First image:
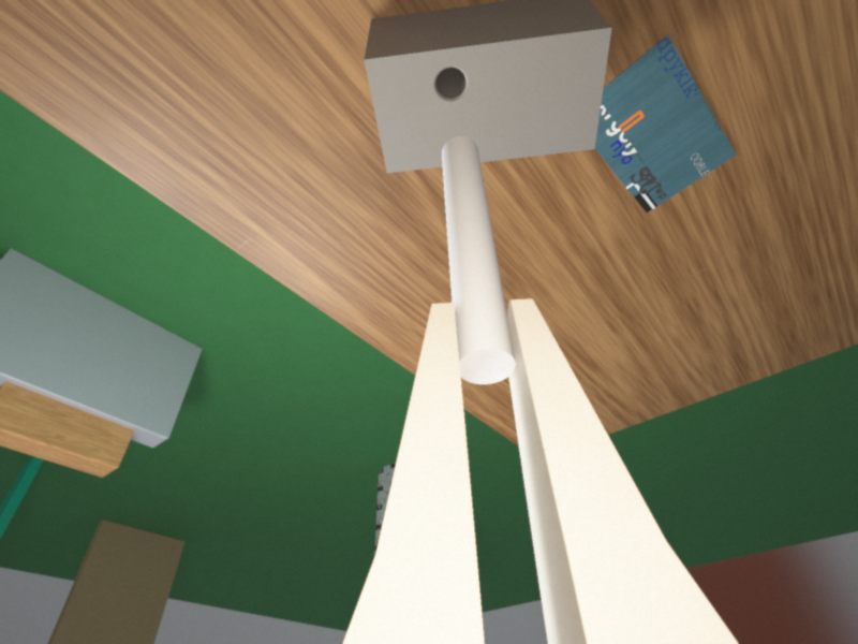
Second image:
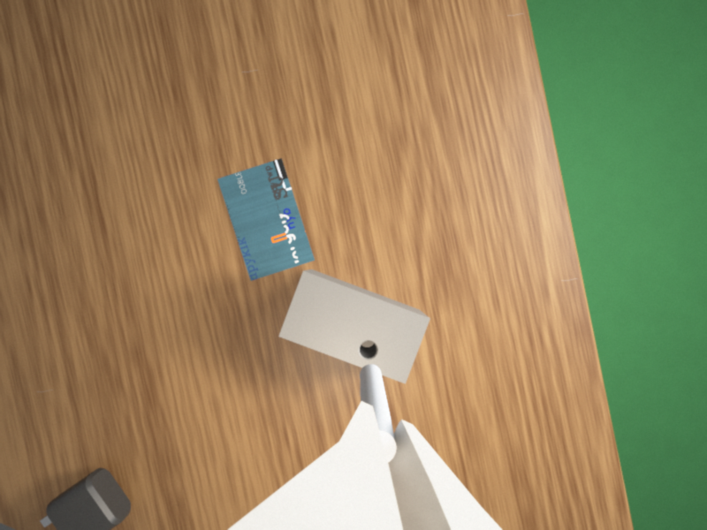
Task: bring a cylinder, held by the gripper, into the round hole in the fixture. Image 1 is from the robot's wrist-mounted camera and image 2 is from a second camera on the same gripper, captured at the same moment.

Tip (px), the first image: [460, 153]
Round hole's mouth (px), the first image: [451, 84]
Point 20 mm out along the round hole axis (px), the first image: [454, 106]
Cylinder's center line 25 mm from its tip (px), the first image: [465, 198]
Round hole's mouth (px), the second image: [368, 350]
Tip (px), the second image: [370, 374]
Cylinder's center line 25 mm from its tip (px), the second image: [372, 389]
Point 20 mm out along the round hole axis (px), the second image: [368, 357]
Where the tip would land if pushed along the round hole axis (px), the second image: [368, 351]
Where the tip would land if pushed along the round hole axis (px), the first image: [450, 81]

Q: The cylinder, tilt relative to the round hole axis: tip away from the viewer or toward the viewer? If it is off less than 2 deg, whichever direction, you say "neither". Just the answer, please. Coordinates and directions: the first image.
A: neither

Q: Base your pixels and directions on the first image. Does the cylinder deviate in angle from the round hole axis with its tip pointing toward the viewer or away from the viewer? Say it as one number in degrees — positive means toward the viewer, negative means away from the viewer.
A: -0.1
